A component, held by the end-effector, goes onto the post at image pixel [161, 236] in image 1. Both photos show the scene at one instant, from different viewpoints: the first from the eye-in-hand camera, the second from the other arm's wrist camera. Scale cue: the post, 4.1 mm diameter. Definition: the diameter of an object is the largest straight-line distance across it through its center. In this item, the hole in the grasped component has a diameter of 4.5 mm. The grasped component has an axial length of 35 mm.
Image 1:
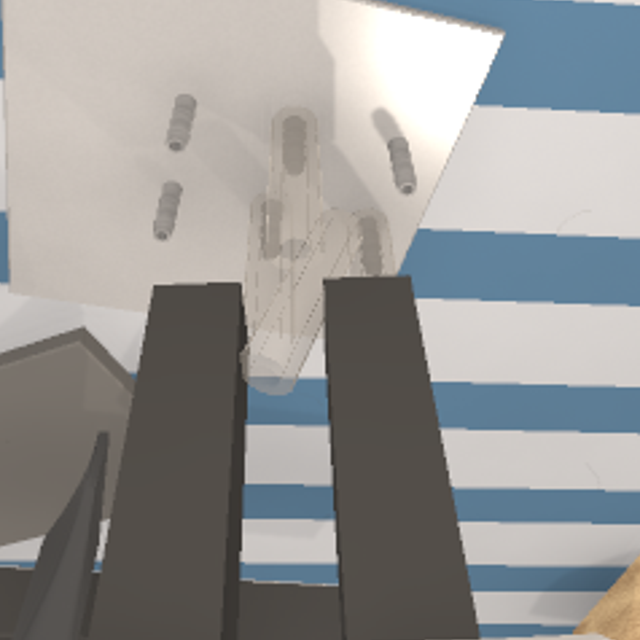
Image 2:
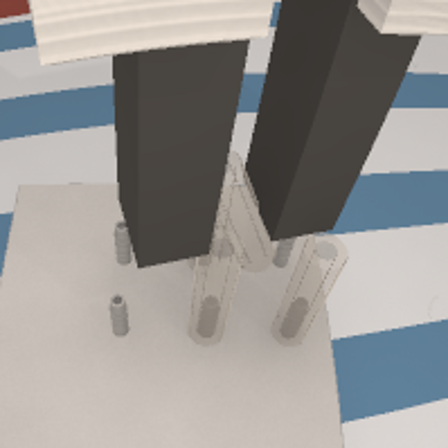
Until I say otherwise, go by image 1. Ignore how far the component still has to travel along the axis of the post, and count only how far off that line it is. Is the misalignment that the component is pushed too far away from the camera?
No
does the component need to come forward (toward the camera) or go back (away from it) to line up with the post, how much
back, 6.8 mm
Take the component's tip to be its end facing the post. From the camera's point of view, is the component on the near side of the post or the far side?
The near side.
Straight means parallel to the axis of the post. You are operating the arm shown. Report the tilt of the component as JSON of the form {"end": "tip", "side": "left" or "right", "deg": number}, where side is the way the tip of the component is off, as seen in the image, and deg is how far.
{"end": "tip", "side": "right", "deg": 21}
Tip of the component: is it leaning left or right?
Right.
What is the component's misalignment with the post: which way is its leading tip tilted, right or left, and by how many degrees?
Right, 21 degrees
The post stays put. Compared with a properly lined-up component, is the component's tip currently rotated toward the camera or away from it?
The tip is rotated 3° toward the camera.
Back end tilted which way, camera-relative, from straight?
Away from the camera.
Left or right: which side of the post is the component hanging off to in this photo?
right
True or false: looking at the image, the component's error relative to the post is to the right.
True
